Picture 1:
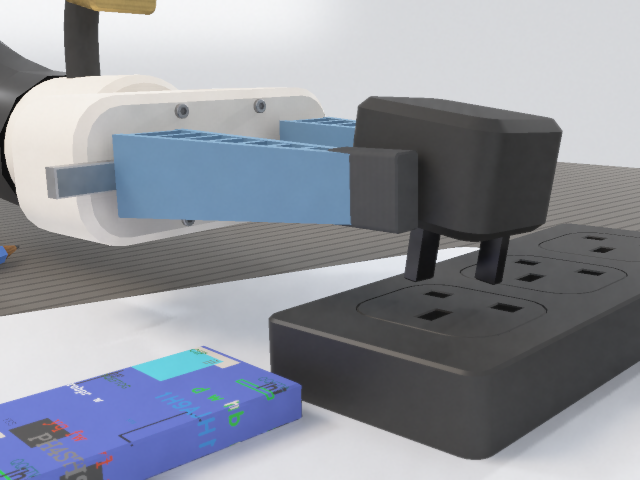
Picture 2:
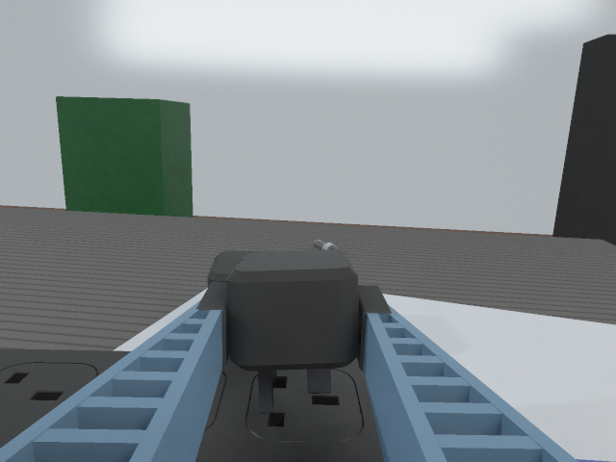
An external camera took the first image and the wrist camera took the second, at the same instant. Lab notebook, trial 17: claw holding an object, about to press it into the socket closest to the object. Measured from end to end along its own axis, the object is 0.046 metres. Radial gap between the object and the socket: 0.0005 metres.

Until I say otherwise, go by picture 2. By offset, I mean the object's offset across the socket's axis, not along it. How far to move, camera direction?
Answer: 7 mm away from the camera.

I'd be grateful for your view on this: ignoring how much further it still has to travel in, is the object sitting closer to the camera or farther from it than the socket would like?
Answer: closer

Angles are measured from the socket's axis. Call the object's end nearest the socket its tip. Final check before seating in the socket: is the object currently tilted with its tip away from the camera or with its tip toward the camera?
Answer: It is tilted with its tip 8° toward the camera.

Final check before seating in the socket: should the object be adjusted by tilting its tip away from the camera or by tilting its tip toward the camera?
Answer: It should be adjusted by tilting its tip 8° away from the camera.

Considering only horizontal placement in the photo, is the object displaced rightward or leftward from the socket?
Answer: It's displaced leftward.

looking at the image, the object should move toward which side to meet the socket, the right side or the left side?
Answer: the right side

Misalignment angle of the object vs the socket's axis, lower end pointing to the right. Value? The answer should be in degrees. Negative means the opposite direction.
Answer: +3

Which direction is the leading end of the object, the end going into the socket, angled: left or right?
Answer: right
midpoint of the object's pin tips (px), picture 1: (435, 275)
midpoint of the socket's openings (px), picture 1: (450, 308)
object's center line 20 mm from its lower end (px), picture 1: (446, 204)
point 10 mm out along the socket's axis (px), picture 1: (450, 271)
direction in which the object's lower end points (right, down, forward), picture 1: [-0.11, 0.96, 0.25]
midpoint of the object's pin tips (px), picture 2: (297, 392)
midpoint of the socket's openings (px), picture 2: (304, 399)
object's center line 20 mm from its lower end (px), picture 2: (295, 335)
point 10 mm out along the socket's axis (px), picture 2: (305, 374)
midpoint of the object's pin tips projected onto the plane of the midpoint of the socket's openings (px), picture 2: (296, 411)
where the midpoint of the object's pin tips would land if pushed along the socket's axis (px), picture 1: (434, 301)

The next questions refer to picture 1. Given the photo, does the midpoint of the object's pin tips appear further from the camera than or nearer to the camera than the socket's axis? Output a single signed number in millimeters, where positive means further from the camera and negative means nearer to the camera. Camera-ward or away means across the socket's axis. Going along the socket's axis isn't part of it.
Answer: +6
